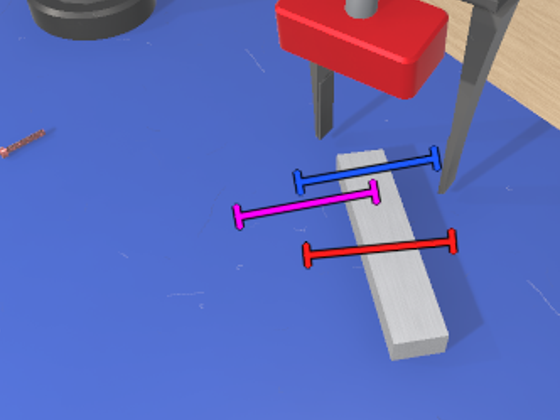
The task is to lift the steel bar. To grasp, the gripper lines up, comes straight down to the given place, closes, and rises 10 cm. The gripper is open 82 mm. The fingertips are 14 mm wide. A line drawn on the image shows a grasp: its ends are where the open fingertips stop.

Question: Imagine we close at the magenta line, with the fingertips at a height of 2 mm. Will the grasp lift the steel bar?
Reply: No
